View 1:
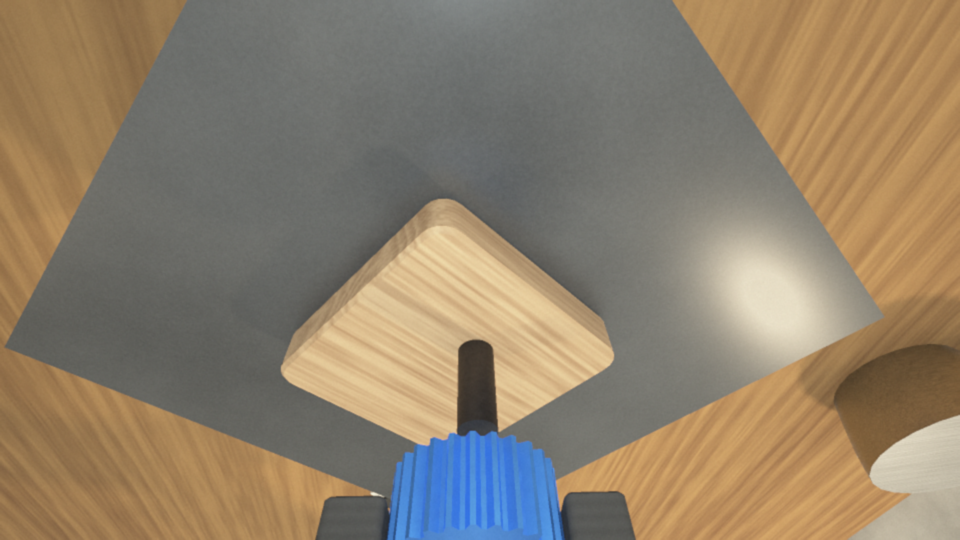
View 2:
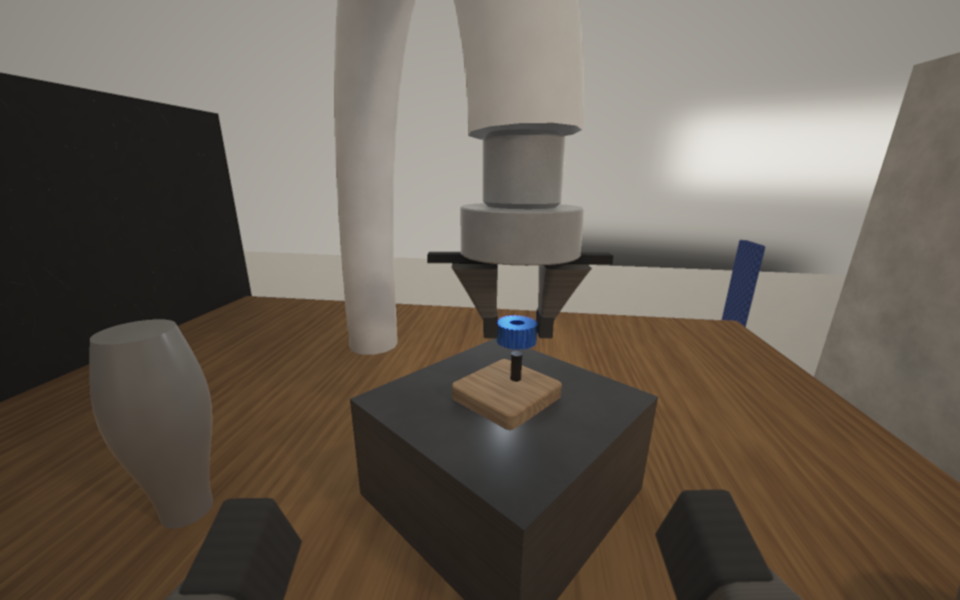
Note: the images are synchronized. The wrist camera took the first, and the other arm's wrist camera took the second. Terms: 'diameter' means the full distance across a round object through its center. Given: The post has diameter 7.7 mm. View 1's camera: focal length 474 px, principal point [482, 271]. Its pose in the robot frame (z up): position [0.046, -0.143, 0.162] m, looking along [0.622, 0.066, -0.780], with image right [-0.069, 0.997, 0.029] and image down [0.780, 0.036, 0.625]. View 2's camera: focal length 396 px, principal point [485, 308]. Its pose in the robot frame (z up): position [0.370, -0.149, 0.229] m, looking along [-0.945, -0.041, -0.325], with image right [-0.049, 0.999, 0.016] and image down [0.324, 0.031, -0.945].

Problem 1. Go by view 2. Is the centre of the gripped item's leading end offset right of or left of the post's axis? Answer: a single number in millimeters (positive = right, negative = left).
-1
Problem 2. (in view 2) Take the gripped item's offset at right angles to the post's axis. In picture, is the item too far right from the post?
No
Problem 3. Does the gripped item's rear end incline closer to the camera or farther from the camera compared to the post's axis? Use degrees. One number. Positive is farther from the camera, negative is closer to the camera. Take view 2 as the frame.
0
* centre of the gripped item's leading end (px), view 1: [474, 476]
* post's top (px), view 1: [477, 432]
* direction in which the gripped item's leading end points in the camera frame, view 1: [-0.02, -0.62, 0.79]
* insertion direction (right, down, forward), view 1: [-0.03, -0.62, 0.78]
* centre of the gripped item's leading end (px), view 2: [516, 341]
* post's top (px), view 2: [516, 353]
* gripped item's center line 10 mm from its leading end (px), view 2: [516, 327]
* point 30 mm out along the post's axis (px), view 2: [518, 311]
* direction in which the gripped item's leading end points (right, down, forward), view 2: [-0.01, 0.95, 0.32]
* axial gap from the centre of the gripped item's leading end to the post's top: 9 mm
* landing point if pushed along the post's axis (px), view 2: [515, 353]
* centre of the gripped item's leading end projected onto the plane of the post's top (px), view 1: [473, 431]
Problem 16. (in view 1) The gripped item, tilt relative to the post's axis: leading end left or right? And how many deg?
0 degrees
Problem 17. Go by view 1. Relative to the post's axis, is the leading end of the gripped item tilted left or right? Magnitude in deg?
0 degrees
